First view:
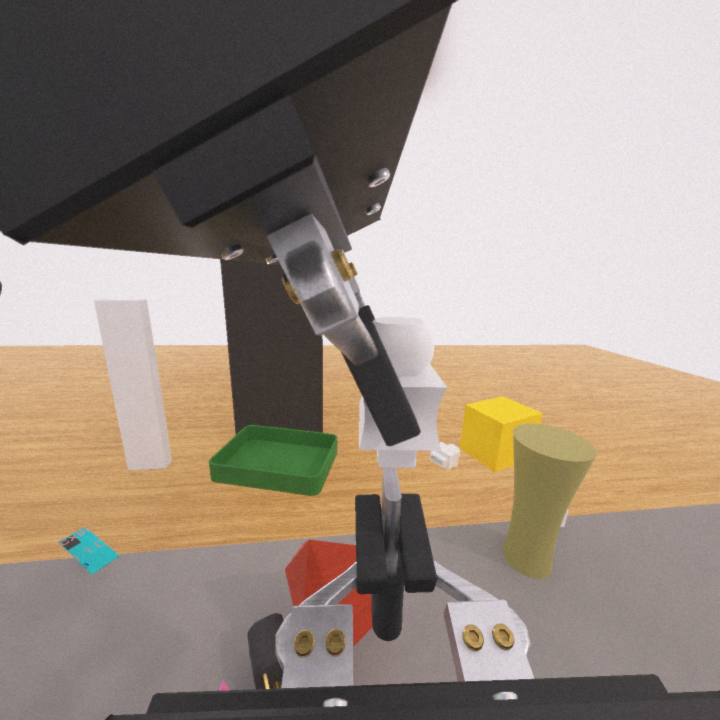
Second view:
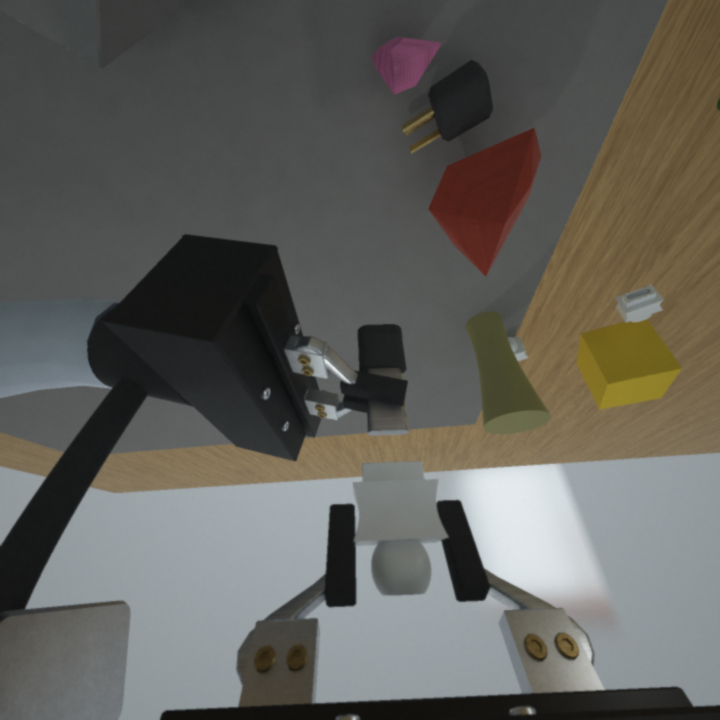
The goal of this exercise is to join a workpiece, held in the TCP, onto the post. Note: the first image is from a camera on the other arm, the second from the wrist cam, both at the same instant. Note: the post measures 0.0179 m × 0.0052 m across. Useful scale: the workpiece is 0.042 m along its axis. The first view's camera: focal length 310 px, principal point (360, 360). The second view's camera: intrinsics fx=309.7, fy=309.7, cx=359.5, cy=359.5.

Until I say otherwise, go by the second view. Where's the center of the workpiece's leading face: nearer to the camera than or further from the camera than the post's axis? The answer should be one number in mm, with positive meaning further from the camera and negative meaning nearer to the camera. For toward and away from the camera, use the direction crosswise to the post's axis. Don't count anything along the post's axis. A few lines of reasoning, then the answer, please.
The second view: leading end at (391, 465), post at (388, 432)
The first view: leading end at (393, 446), post at (391, 482)
Let g be the gap along the axis, d the offset away from the second view's camera, and s the offset to the right in the second view
s ≈ 0.0 mm
In the second view it looks 13.2 mm out along the axis: 0.93 g + 0.36 d = 13.2
In the first view it looks 0.0 mm across the axis (right is positive): 0.97 d - 0.22 s = 0.0
Solving: g = 14.2 mm, d = 0.0 mm
So: 0.0
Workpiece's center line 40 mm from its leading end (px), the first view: (398, 326)
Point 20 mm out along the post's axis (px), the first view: (393, 430)
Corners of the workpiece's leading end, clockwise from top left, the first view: (374, 428), (405, 429), (416, 468), (378, 468)
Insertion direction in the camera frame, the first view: [-0.01, 0.96, 0.27]
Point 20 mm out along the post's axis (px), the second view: (392, 480)
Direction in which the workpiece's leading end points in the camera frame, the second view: [-0.03, -0.82, 0.56]
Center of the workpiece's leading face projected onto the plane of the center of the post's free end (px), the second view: (388, 432)
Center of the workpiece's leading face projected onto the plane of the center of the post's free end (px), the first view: (391, 482)
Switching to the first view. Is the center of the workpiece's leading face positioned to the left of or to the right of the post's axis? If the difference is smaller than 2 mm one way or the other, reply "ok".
ok
